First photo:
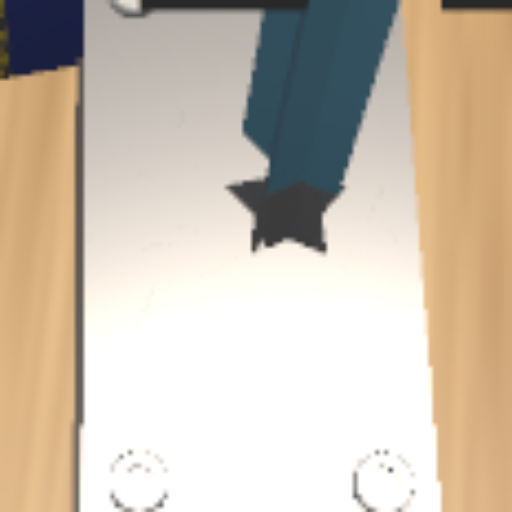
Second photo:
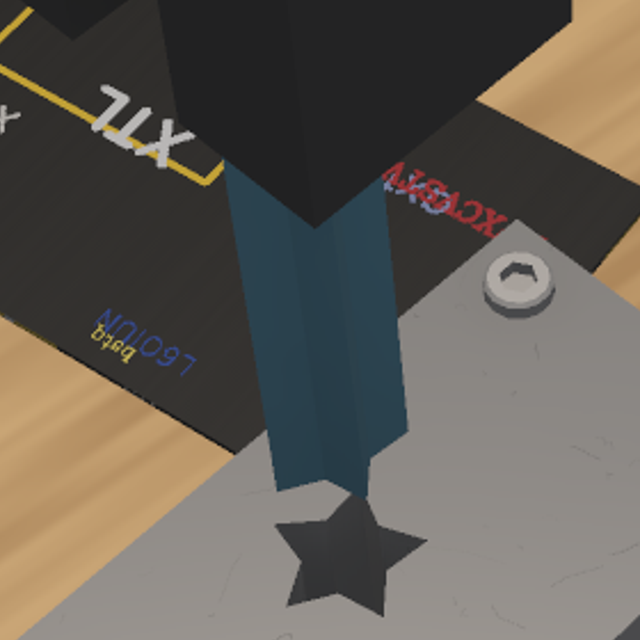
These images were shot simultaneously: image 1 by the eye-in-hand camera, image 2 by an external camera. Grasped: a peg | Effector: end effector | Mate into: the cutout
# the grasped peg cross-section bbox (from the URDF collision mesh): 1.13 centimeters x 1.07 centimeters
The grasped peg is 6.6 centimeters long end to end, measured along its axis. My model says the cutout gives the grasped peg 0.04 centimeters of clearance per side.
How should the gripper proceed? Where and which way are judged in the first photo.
It's lined up and straight, so push it straight in.
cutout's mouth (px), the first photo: (287, 204)
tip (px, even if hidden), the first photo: (299, 152)
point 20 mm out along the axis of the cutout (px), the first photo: (304, 136)
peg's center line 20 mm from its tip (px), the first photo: (319, 72)
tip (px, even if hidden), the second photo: (333, 449)
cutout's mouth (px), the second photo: (346, 554)
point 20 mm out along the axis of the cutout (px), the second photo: (328, 416)
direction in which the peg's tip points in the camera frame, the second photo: [0.02, 0.62, 0.78]
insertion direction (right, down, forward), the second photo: [0.02, 0.62, 0.78]
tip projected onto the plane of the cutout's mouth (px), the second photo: (346, 555)
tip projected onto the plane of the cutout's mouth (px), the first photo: (286, 204)
